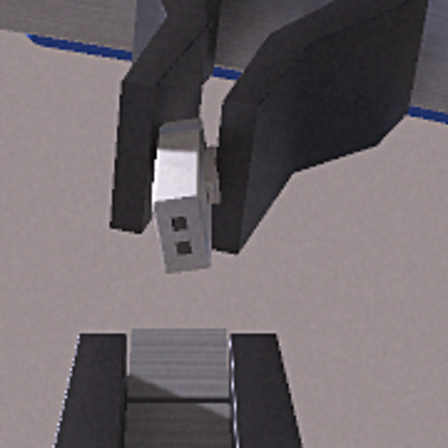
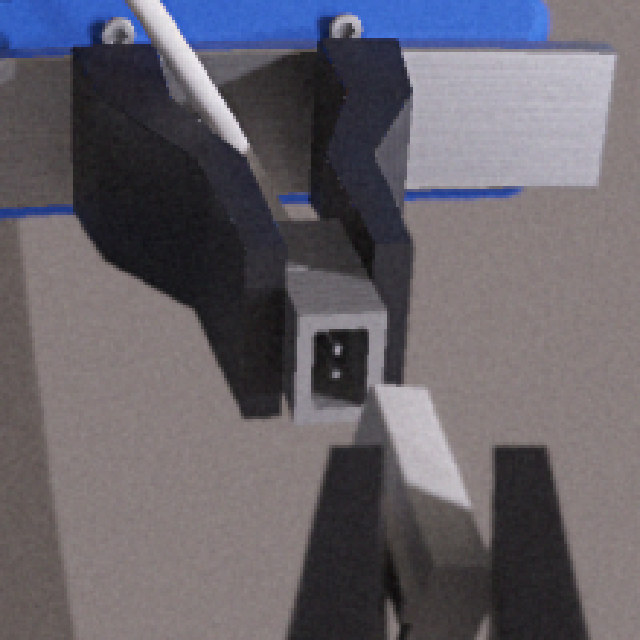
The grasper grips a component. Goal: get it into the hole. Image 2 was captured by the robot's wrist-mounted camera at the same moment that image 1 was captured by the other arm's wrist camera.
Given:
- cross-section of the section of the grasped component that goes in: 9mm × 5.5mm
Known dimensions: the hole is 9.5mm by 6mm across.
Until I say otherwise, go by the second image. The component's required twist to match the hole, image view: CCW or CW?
CCW

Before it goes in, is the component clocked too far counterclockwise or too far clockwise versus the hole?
clockwise

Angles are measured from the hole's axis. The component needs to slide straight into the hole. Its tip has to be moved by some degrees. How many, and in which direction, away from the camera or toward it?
6 degrees, away from the camera.

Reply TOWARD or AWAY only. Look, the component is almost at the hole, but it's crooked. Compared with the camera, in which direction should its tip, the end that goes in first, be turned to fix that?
AWAY

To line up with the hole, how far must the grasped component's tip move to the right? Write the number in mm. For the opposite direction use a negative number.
-2

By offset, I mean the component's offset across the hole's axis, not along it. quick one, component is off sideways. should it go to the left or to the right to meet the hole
to the left

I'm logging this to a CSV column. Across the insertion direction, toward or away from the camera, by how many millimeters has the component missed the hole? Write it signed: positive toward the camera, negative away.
5

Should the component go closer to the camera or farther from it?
Farther

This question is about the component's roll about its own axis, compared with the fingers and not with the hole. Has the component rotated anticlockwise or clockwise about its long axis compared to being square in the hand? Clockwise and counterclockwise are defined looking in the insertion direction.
clockwise
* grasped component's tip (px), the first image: [181, 236]
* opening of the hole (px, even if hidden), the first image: [179, 380]
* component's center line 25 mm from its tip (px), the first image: [185, 159]
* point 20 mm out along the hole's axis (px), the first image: [180, 275]
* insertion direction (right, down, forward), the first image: [-0.01, 0.61, -0.80]
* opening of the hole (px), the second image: [339, 369]
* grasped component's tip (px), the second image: [385, 423]
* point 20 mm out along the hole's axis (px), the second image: [383, 470]
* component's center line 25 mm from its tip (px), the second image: [450, 614]
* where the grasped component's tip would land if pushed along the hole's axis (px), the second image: [341, 325]
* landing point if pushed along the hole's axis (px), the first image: [180, 339]
